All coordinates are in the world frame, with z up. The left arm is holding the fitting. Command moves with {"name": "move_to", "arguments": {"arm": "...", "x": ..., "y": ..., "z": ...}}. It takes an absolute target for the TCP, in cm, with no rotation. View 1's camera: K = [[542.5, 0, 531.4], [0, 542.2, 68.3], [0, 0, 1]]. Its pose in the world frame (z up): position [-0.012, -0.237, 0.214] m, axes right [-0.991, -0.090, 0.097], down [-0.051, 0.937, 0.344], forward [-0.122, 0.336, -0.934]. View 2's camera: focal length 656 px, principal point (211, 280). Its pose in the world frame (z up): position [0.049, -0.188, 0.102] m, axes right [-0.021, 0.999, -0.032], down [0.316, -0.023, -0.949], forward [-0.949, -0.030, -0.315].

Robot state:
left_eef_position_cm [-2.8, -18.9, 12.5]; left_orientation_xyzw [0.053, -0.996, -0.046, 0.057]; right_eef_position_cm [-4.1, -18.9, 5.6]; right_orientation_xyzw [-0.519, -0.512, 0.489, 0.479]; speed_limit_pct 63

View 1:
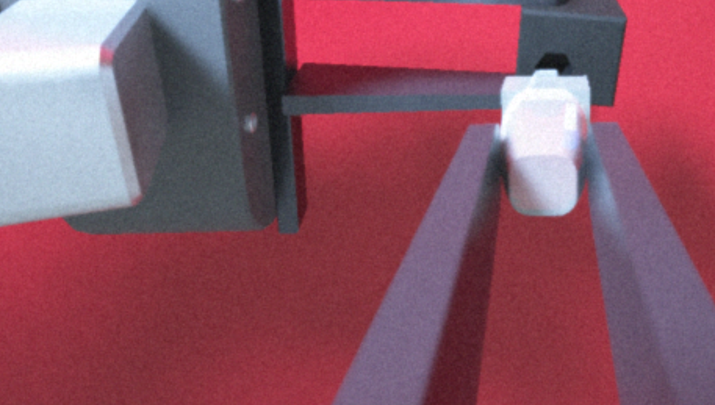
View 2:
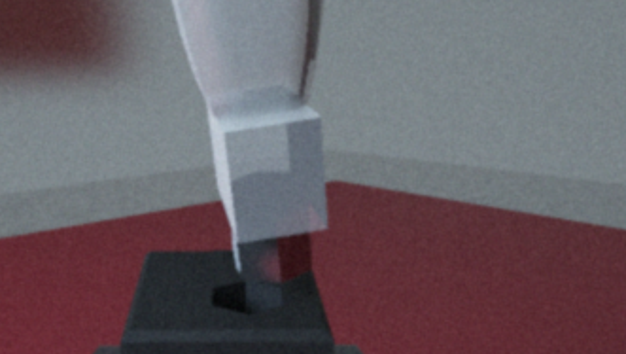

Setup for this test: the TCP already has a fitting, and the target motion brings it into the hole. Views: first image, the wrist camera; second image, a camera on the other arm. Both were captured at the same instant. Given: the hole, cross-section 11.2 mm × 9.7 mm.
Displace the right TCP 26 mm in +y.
{"name": "move_to", "arguments": {"arm": "right", "x": -4.1, "y": -16.3, "z": 5.6}}
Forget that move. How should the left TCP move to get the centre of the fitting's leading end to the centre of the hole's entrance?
{"name": "move_to", "arguments": {"arm": "left", "x": -3.0, "y": -19.3, "z": 12.0}}
